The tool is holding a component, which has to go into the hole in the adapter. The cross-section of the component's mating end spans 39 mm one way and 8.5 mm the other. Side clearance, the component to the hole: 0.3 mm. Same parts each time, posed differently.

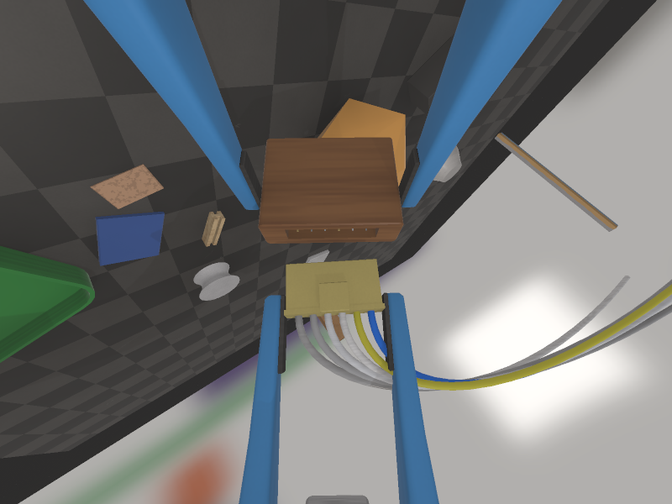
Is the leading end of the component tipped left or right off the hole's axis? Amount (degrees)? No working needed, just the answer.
2.8° left
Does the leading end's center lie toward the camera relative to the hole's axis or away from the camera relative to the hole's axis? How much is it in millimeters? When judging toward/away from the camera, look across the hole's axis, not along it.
7.5 mm away
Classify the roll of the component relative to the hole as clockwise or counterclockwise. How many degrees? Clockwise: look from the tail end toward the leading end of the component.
0.7° clockwise
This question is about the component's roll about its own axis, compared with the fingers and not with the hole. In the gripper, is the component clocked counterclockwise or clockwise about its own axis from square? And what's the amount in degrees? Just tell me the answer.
0.7° clockwise
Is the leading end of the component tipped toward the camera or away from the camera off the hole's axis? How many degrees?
0.1° toward
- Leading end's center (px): x=331, y=264
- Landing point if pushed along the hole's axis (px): x=331, y=240

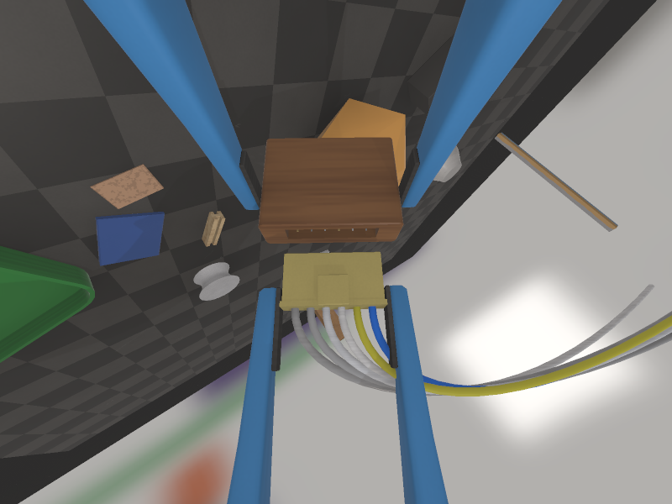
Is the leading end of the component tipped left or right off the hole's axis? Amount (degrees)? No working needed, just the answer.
0.0°
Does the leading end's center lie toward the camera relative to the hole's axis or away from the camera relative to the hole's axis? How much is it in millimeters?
0.0 mm
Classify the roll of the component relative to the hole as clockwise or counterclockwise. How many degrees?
0.0°
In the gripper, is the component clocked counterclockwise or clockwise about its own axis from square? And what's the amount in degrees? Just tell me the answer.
0.0°
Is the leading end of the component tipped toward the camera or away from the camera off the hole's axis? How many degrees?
0.0°
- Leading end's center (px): x=332, y=256
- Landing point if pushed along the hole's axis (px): x=332, y=233

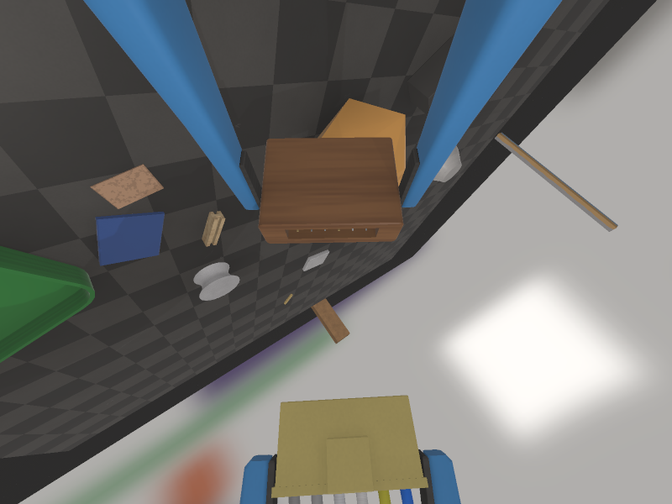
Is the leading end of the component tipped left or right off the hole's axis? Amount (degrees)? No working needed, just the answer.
1.7° left
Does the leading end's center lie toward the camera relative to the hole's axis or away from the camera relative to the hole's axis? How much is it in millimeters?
8.1 mm toward
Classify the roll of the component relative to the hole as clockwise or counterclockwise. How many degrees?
0.0°
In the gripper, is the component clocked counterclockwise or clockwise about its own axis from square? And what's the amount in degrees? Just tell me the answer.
0.2° counterclockwise
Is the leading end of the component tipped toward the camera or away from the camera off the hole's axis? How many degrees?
14.3° away
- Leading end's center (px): x=344, y=400
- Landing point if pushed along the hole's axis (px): x=338, y=224

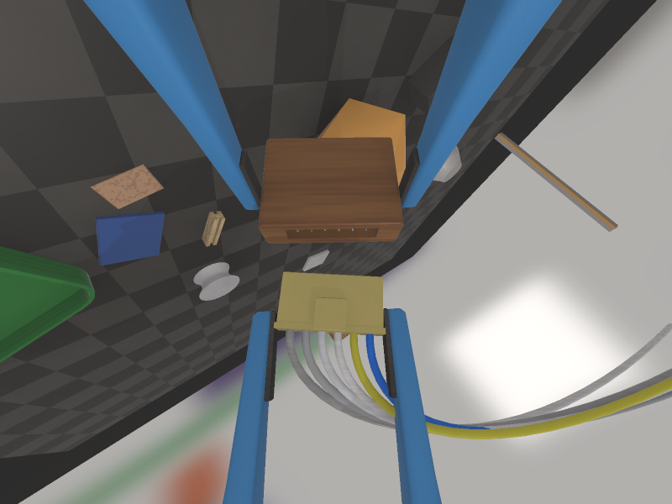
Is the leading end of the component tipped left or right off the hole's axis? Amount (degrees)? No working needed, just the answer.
4.4° right
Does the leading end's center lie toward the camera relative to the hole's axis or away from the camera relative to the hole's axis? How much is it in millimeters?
0.3 mm toward
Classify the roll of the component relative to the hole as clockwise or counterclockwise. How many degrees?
0.1° counterclockwise
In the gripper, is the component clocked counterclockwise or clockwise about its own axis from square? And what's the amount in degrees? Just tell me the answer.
0.0°
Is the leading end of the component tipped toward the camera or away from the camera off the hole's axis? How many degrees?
0.0°
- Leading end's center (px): x=332, y=277
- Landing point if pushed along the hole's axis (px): x=332, y=233

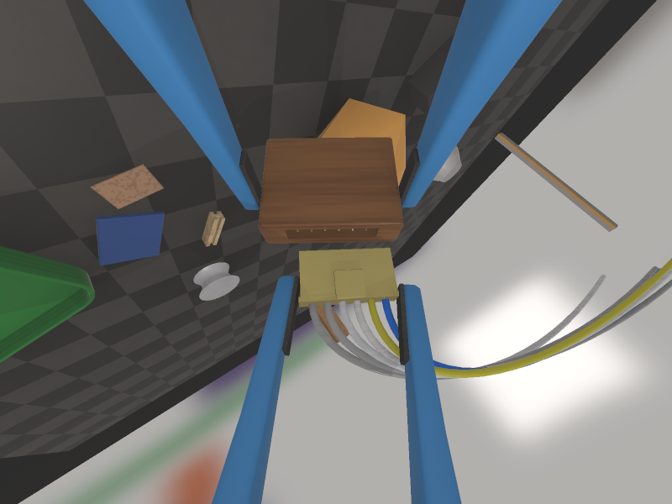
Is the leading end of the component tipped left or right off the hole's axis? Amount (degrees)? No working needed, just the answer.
3.7° left
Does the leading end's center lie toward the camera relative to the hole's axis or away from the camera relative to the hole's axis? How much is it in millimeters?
3.7 mm away
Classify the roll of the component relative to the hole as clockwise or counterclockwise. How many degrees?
5.8° clockwise
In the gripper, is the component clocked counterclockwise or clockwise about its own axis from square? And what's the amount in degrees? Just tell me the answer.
6.3° clockwise
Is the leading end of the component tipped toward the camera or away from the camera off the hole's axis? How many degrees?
0.9° away
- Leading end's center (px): x=344, y=252
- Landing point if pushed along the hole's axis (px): x=343, y=237

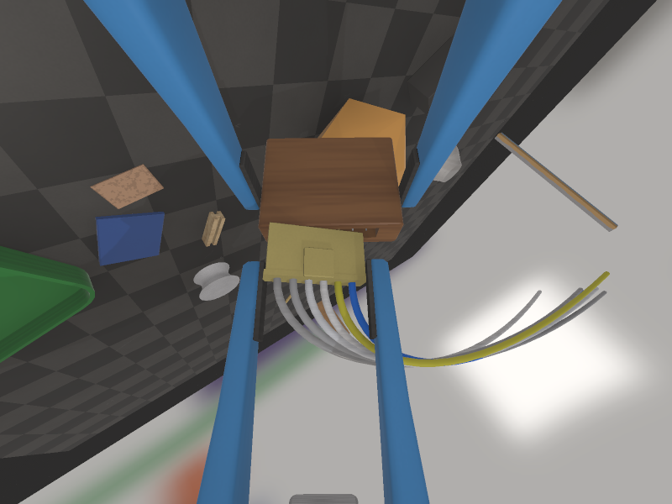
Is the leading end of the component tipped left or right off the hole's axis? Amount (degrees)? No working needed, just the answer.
0.0°
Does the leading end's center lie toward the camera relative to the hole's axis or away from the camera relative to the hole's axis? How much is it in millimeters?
2.7 mm toward
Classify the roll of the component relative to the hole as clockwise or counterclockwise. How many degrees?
16.2° clockwise
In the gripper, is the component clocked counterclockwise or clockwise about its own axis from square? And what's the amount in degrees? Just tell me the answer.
16.2° clockwise
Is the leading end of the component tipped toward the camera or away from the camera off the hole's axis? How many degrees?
0.0°
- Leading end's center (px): x=316, y=231
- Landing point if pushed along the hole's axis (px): x=316, y=231

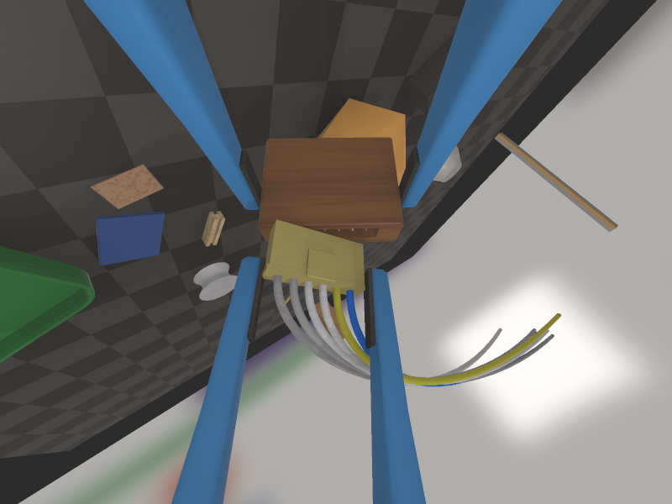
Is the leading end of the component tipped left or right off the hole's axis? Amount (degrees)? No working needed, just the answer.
2.5° right
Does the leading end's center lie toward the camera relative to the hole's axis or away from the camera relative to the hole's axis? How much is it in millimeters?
1.6 mm toward
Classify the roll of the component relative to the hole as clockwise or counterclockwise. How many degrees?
26.3° clockwise
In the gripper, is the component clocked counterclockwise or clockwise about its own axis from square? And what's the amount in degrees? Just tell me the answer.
16.5° clockwise
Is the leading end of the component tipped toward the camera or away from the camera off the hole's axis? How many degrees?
7.2° away
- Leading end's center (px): x=318, y=237
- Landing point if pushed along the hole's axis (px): x=318, y=232

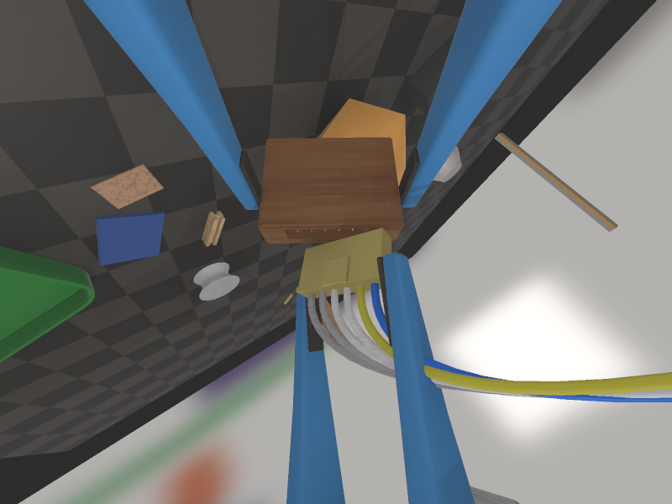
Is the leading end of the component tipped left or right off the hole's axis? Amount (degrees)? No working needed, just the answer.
7.4° right
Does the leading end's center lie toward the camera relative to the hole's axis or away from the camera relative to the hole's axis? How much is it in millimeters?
2.3 mm away
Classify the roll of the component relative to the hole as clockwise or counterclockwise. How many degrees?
35.2° counterclockwise
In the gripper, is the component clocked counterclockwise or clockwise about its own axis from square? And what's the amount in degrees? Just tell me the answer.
12.1° clockwise
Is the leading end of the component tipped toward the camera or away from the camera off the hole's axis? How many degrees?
7.6° away
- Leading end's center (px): x=345, y=243
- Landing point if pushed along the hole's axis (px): x=345, y=235
